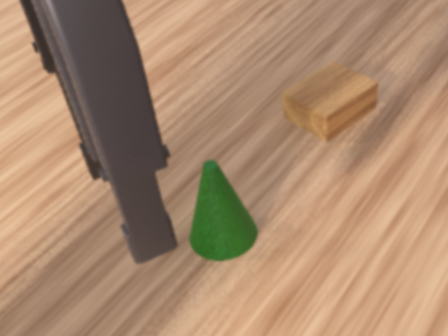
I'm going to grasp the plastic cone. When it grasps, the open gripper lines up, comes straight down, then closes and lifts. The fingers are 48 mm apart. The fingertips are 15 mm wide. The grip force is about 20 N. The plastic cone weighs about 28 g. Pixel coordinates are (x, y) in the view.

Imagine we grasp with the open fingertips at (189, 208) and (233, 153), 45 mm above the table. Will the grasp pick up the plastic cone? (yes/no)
yes
